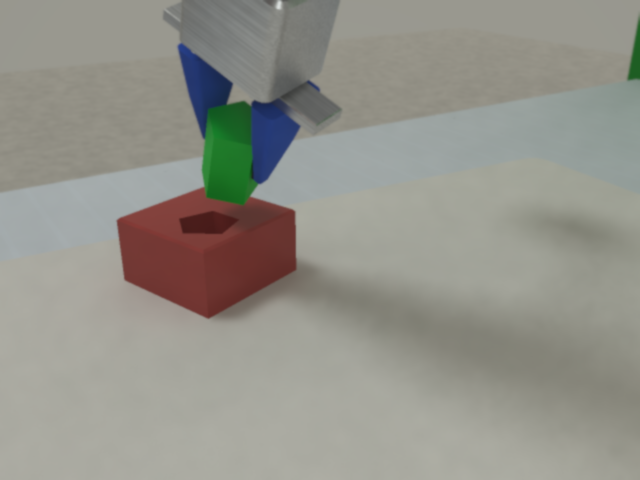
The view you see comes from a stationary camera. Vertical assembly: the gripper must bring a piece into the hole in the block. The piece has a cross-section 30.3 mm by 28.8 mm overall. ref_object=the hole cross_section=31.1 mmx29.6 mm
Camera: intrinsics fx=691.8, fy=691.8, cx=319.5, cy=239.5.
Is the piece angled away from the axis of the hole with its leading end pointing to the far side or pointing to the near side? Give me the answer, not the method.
Far side
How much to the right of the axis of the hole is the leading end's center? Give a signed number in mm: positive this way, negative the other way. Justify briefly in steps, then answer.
Leading end at (229, 182), hole at (207, 222)
Gap along the axis ≈ 17.1 mm
Pushed straight in, it lands at (231, 214)
Its miss has a component of 24.3 px right
Scale that way ≈ 1.98 px/mm
Offset = 24.3 / 1.98 = 12.3 mm
Answer: 12.3
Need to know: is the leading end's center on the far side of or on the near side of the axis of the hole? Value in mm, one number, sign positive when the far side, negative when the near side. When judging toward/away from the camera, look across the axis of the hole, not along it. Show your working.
Leading end at (229, 182), hole at (207, 222)
Gap along the axis ≈ 17.1 mm
Pushed straight in, it lands at (231, 214)
Its miss has a component of 7.4 px to the far side
Scale that way ≈ 0.75 px/mm
Offset = 7.4 / 0.75 = 9.9 mm
Answer: 9.9
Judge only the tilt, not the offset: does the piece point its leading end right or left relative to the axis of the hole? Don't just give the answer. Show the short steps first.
Leading end at (229, 182)
30 mm back along its center line: (236, 140)
If it were straight, that would be at (226, 125)
The difference has a component of 8.4 px right
At about 2.09 px/mm, that's 8.4 / 2.09 = 4.0 mm
Its back end leans asin(4.0 / 30) = 8° that way, so its leading end points left
Answer: Left
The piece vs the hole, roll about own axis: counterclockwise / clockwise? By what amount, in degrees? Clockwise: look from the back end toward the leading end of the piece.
0°
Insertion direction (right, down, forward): [0.00, 0.91, 0.42]
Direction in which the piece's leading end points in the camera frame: [-0.21, 0.60, 0.77]
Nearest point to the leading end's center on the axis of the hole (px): (205, 190)
